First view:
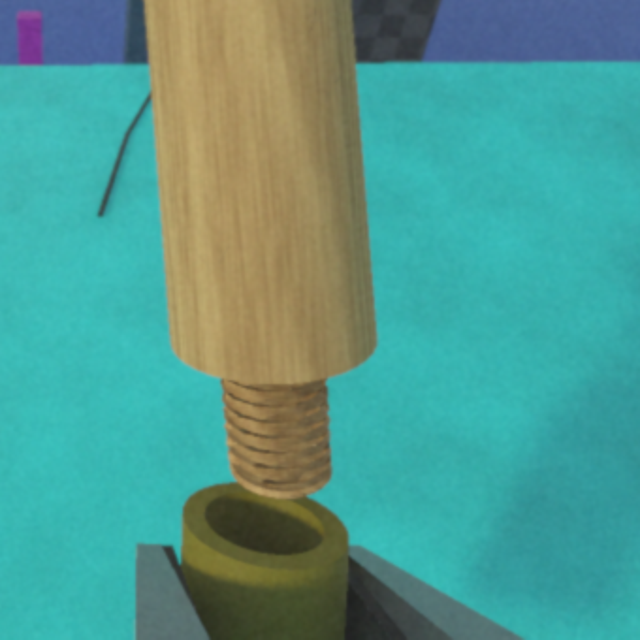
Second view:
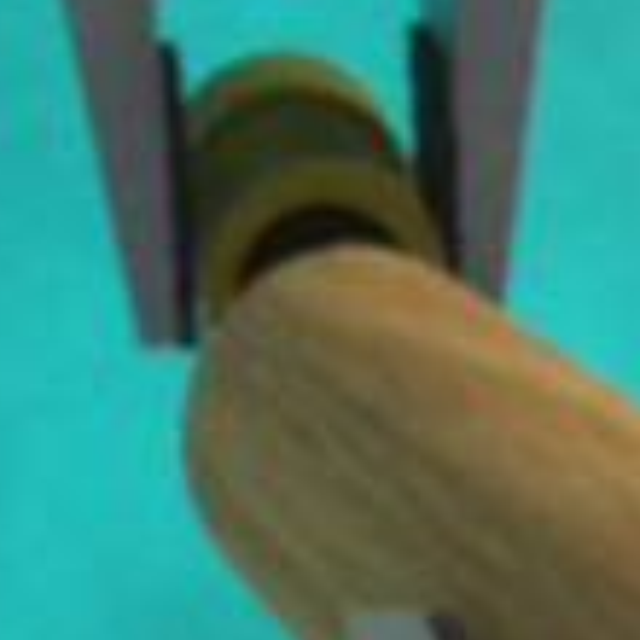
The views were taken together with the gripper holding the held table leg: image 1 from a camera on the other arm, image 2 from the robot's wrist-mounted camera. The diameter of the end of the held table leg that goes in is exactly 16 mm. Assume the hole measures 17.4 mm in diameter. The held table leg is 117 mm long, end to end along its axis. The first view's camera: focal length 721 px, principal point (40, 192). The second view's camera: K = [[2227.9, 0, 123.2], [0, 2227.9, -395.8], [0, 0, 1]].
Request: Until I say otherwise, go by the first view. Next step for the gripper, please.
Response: Tilt the held table leg's rear end 6° to the right and 10° away from the viewer, pivoting on its tip. Move the held table leg 2.1 mm to the left and 6.8 mm toward the viewer. Then push it straight in.
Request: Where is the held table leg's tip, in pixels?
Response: (279, 469)
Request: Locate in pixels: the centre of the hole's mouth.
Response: (263, 521)
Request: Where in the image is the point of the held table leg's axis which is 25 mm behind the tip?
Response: (268, 323)
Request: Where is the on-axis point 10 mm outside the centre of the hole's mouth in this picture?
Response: (265, 457)
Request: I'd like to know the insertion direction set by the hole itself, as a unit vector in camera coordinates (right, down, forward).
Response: [-0.01, 1.00, 0.09]
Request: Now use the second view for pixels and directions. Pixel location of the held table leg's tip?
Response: (290, 373)
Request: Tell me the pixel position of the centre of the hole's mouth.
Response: (325, 290)
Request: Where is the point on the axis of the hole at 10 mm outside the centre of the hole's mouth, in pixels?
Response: (337, 325)
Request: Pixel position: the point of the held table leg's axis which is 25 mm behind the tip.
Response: (361, 436)
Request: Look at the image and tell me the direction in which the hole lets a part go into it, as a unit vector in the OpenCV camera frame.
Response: [-0.02, -0.01, 1.00]
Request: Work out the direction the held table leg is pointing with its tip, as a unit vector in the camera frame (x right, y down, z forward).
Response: [-0.16, 0.13, 0.98]
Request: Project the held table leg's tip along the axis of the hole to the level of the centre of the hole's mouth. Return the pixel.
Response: (285, 354)
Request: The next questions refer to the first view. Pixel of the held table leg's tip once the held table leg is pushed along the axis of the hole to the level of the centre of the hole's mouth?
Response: (278, 501)
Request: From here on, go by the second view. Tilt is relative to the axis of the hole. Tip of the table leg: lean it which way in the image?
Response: Right
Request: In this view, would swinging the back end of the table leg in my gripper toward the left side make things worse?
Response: No
